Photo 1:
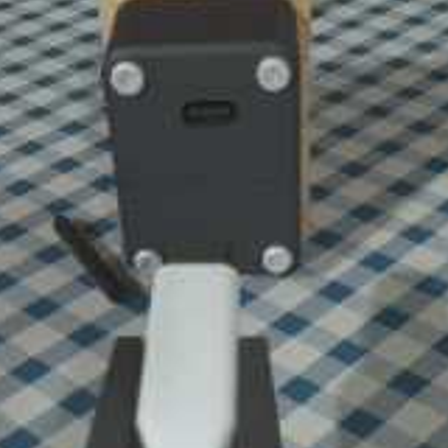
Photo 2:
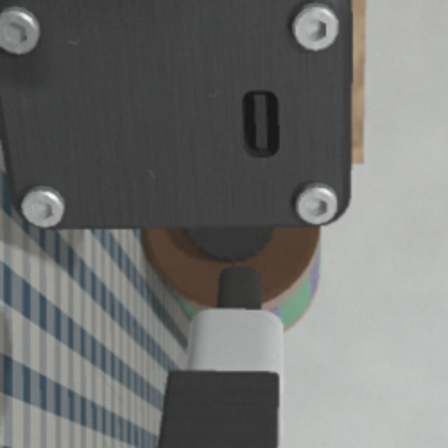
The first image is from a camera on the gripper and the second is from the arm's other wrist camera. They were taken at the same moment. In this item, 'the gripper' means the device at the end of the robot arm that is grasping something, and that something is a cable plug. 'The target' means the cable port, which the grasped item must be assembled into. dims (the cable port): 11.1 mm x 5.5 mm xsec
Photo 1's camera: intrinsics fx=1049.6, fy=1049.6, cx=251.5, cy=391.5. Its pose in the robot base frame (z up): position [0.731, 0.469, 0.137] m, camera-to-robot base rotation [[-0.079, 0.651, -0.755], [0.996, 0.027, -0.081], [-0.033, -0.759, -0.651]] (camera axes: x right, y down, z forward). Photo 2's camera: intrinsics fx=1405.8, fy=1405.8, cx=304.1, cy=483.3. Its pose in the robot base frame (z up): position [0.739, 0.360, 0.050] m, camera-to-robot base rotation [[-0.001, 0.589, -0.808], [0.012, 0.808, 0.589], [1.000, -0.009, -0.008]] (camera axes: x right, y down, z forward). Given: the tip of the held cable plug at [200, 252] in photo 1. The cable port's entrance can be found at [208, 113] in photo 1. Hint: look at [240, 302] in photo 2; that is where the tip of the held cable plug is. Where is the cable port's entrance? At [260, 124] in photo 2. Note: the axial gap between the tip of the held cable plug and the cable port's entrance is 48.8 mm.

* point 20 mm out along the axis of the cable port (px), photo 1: [205, 162]
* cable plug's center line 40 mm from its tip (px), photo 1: [189, 412]
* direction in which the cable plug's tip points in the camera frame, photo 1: [0.00, -0.65, 0.76]
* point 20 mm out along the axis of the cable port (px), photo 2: [257, 189]
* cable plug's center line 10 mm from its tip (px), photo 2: [237, 348]
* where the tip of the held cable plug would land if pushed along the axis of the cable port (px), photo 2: [251, 124]
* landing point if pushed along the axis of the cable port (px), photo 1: [209, 120]

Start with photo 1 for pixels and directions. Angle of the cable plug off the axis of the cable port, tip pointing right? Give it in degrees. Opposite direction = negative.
0

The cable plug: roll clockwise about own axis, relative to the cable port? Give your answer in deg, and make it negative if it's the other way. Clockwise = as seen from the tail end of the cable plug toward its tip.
2

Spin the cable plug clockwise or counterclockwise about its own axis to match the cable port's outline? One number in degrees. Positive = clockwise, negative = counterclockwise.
-2

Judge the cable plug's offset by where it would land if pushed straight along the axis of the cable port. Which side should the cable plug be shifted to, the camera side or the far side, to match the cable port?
The camera side, 1.4 mm.

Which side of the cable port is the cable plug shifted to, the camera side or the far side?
The far side, 1.4 mm.

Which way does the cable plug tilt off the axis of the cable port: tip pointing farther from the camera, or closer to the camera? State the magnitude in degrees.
0°

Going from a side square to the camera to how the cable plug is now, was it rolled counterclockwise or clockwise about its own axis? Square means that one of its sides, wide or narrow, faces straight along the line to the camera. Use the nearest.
counterclockwise

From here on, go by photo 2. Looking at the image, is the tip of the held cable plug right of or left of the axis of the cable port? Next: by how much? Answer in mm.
left, 1.4 mm

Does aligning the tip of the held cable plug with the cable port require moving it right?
yes
